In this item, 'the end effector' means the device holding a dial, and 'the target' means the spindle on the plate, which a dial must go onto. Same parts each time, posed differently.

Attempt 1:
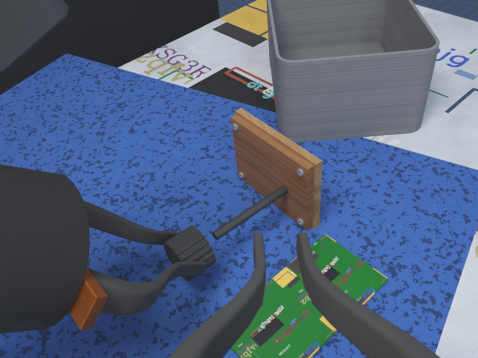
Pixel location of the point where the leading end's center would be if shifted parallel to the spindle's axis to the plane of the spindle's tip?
[214, 236]

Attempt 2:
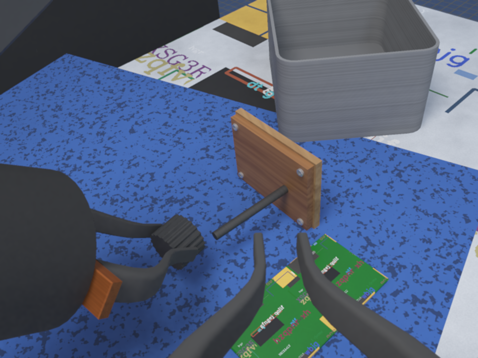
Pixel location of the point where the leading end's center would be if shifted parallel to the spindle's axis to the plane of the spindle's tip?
[204, 222]

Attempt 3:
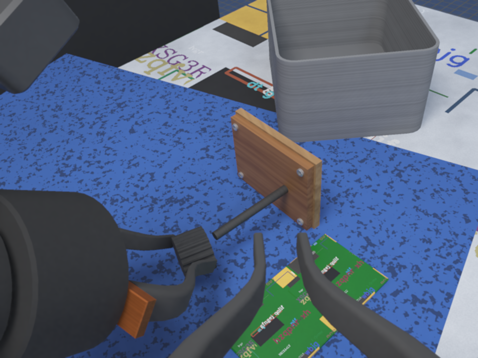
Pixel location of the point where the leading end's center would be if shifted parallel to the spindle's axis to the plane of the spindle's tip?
[217, 241]

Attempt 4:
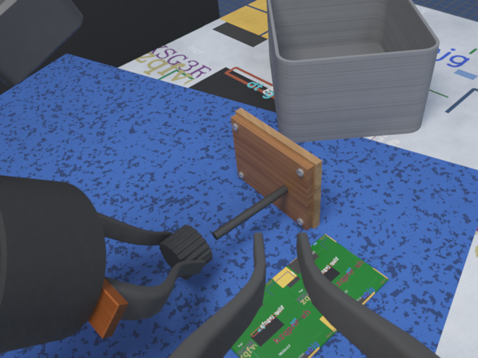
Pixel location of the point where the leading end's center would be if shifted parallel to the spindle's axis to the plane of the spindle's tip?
[210, 233]

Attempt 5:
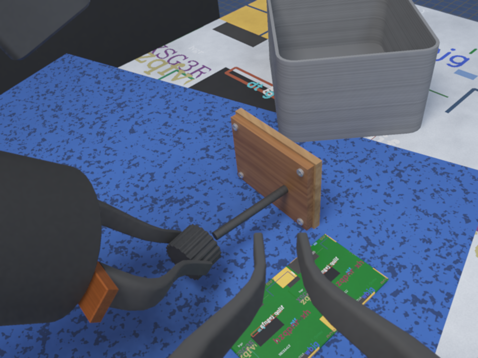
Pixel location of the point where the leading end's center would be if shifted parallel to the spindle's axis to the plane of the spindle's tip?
[214, 234]

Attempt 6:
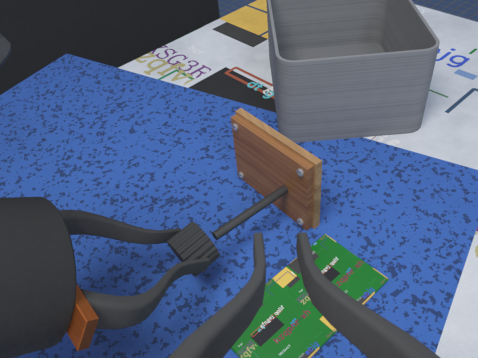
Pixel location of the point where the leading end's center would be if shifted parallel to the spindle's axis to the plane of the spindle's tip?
[213, 233]

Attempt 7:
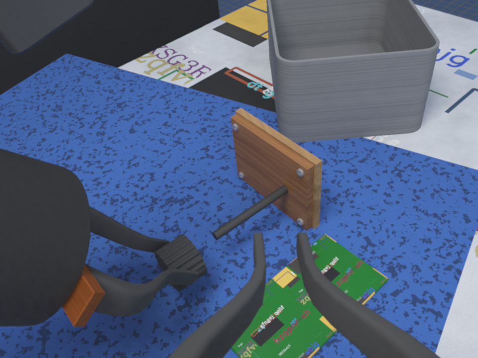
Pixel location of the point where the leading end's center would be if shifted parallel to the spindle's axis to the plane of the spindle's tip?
[217, 238]
